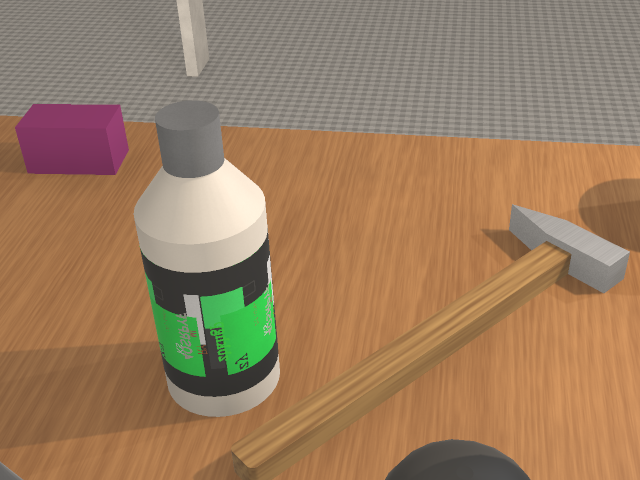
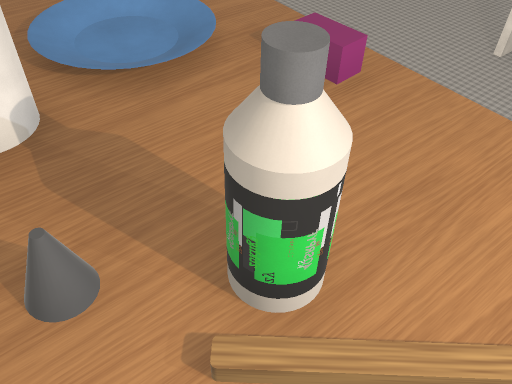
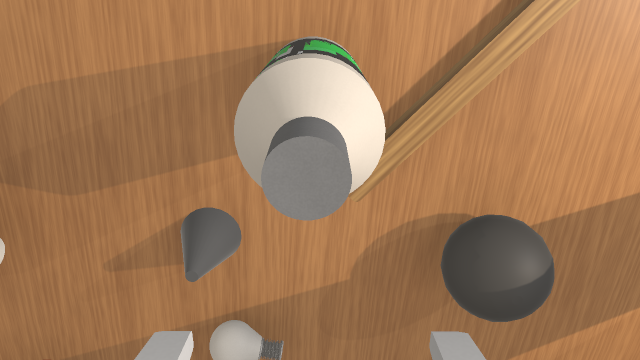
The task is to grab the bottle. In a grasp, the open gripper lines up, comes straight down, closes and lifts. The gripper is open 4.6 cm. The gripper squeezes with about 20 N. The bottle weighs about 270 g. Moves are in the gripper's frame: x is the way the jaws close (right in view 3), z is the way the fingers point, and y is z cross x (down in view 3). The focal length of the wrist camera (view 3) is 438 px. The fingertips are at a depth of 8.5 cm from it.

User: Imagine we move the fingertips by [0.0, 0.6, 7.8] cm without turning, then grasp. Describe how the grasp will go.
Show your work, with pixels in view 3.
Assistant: Open fingertips: [250, 197] and [377, 198]
Their height above the table: 13.9 cm
Way in: clear.
The fingers overlap it by 2.0 cm from their tips.
They meet a corner or a slope.
That's too steep for friction to hold.
Answer: It slips out as the fingers close.
